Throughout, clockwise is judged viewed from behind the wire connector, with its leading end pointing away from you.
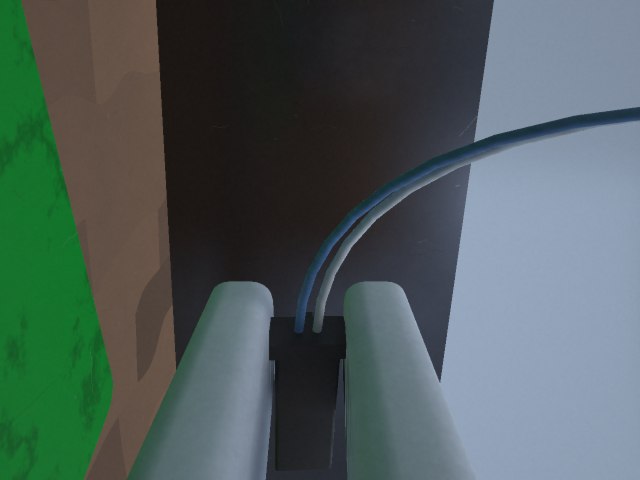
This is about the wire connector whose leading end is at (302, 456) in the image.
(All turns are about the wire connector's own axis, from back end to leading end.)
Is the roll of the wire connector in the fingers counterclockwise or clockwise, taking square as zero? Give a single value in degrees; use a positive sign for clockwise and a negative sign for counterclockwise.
-5.1
